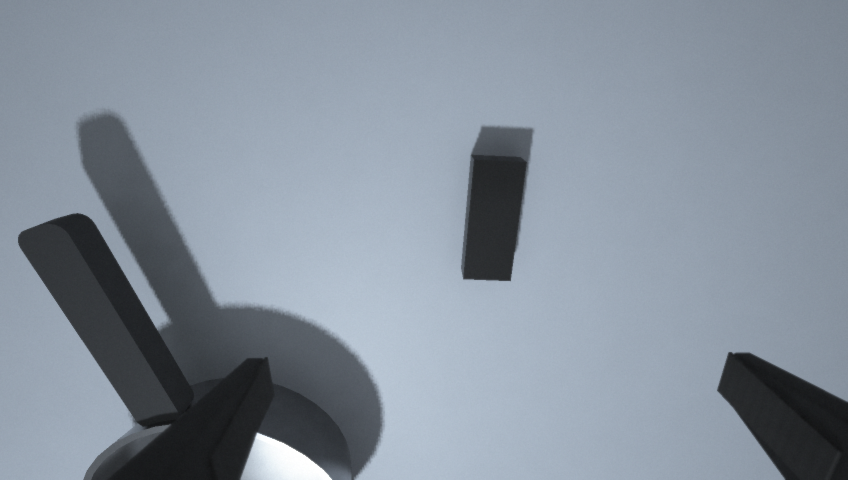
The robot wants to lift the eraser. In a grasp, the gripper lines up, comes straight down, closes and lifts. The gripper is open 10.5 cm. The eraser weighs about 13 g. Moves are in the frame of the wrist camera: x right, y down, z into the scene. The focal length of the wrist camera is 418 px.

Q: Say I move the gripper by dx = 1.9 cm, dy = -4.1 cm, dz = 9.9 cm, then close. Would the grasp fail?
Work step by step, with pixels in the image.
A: Open fingertips: [387, 221] and [611, 218]
Their height above the table: 0.7 cm
Way in: clear.
The fingers overlap it by 0.6 cm from their tips.
Width at the pads: 2.3 cm
Once gripped, the pads press on it head-on.
Weight: about 13 g
Center of mass: [491, 219], 0.0 cm horizontally from the middle of where it's gripped
The pads can hold that.
Answer: No.
